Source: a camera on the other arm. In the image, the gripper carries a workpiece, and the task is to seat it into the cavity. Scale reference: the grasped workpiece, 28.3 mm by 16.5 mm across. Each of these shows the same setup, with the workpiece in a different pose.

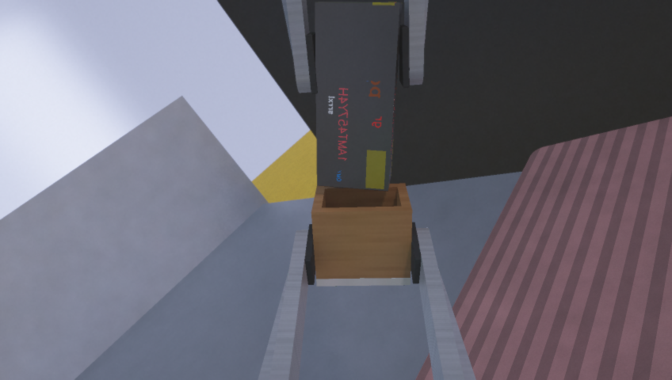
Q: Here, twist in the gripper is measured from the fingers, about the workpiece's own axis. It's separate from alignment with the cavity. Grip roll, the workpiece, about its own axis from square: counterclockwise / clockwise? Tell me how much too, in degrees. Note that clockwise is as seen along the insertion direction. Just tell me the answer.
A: clockwise, 8°
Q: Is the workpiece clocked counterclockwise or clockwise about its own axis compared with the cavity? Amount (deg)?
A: clockwise, 8°
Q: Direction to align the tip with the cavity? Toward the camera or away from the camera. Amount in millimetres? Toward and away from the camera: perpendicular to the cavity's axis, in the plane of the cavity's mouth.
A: toward, 6.6 mm

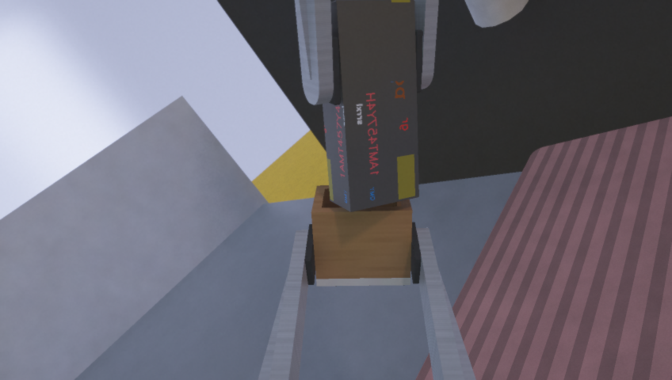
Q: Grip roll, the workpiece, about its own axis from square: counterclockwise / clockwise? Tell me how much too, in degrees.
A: 0°
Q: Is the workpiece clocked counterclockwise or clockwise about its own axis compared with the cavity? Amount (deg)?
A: counterclockwise, 28°
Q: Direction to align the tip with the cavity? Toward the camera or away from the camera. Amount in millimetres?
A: away, 11.9 mm
